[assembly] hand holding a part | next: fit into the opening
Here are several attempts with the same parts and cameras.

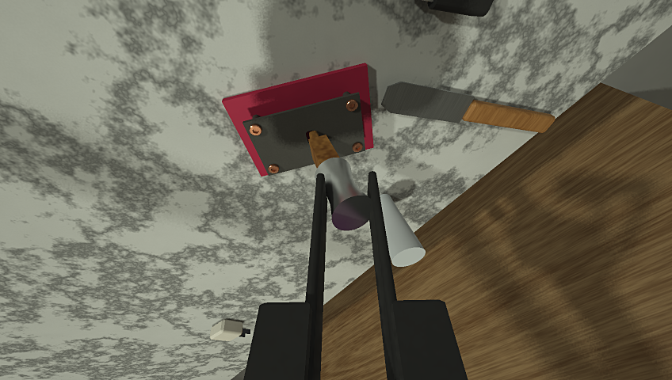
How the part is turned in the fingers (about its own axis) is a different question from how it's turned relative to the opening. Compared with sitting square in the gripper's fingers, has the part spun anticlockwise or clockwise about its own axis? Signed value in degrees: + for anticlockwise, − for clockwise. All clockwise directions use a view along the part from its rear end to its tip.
4
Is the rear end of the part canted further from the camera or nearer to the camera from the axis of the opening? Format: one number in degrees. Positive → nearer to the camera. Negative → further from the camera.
2
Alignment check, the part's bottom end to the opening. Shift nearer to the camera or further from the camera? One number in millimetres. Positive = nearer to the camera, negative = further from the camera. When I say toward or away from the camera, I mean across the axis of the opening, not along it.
-0.4
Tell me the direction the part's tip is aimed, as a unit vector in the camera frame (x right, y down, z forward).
[-0.31, -0.62, 0.72]

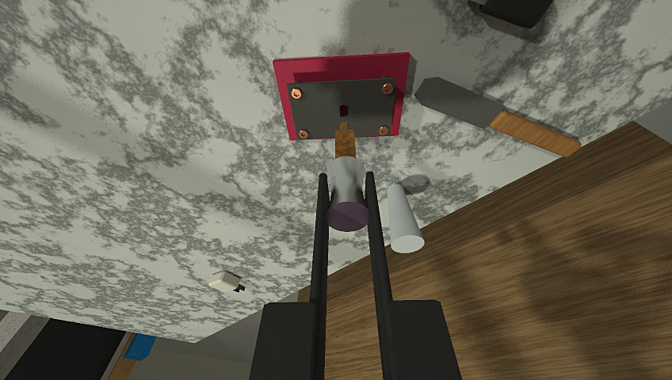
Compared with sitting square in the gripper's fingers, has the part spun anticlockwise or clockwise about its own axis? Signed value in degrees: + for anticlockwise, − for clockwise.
0
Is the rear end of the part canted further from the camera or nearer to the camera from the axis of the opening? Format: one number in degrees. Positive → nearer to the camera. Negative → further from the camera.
0
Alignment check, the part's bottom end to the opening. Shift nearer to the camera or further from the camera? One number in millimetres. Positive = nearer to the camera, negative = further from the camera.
0.0
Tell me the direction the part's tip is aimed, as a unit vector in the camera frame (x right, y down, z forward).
[0.00, -0.71, 0.70]

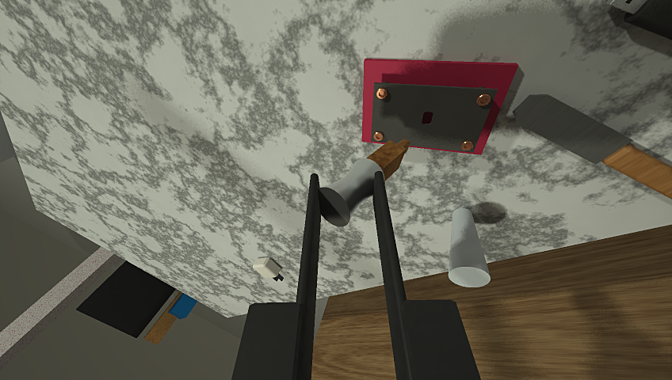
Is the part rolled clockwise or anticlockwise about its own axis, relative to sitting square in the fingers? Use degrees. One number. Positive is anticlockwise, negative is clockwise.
-14
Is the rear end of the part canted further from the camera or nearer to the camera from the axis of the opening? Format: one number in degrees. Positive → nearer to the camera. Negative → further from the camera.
6
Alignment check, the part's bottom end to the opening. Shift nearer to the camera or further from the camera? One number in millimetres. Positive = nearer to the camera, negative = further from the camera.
6.4
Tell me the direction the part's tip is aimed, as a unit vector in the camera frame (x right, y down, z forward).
[0.61, -0.49, 0.62]

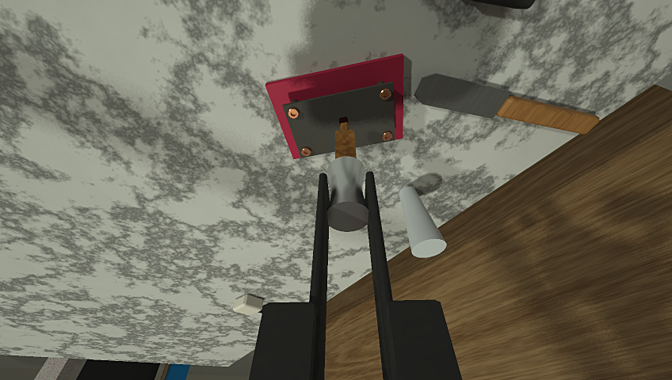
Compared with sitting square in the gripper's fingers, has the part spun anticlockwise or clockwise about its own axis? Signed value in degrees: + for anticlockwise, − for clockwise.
0
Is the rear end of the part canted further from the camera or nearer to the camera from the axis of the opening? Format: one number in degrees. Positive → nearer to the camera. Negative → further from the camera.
0
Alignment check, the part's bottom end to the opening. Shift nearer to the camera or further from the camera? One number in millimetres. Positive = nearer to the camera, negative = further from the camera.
-3.2
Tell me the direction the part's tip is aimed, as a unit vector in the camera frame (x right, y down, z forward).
[0.00, -0.71, 0.70]

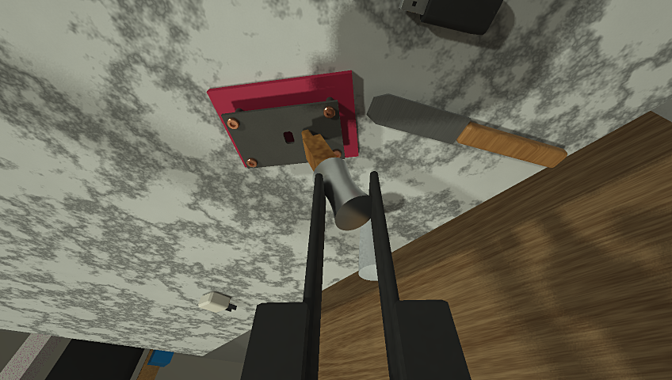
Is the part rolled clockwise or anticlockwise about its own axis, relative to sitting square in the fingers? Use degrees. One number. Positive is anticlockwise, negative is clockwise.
1
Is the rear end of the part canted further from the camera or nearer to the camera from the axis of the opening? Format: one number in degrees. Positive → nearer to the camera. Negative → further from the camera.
10
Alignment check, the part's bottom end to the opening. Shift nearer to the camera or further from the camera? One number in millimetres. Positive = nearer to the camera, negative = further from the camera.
-5.7
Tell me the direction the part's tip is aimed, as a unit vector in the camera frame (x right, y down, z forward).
[-0.39, -0.62, 0.68]

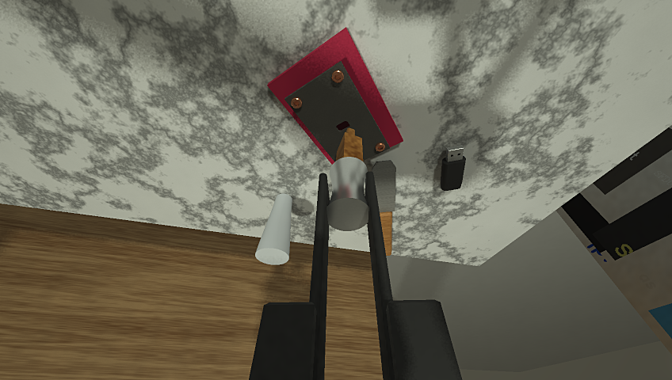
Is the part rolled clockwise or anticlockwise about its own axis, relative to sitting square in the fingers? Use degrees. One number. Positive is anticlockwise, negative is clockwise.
-22
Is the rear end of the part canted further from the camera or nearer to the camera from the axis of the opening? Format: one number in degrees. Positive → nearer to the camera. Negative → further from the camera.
5
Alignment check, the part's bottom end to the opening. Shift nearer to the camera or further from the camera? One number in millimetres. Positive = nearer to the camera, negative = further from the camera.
-2.3
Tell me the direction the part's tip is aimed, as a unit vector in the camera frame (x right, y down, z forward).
[0.05, -0.66, 0.75]

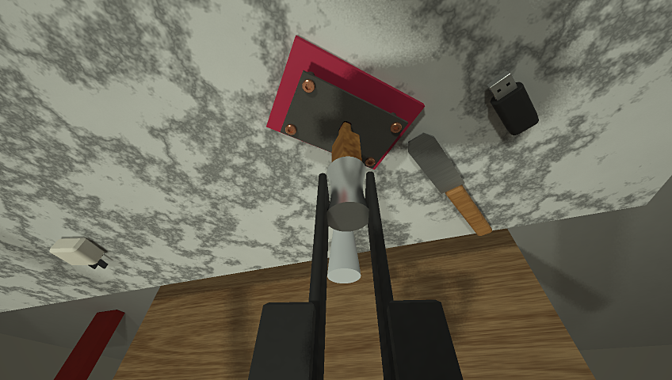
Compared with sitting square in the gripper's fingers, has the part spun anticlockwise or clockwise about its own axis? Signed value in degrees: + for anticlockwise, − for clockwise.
-29
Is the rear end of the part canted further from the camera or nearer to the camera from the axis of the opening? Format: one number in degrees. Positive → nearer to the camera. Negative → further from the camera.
0
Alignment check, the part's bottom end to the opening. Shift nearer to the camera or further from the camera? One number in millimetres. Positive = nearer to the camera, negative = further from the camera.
-0.2
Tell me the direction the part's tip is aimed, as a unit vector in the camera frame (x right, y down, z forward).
[0.00, -0.71, 0.70]
